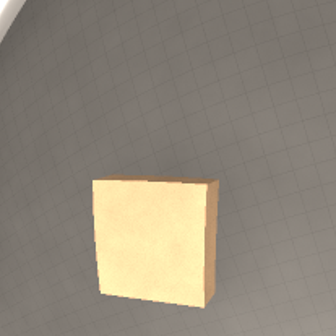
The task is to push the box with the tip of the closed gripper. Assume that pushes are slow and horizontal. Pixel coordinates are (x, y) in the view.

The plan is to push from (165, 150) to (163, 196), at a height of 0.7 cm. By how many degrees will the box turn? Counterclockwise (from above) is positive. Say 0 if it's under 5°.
0
